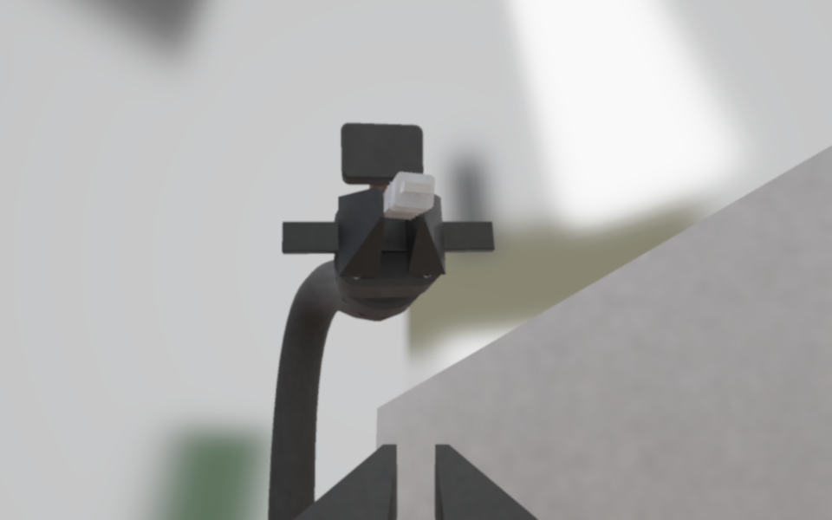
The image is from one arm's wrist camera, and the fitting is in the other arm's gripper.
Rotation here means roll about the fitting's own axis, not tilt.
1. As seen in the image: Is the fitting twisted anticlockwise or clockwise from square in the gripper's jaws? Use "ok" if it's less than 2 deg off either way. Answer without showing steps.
clockwise

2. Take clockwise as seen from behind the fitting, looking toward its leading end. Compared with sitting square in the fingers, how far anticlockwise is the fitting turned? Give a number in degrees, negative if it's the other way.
5

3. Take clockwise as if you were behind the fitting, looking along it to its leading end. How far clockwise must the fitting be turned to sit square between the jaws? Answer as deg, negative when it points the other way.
5
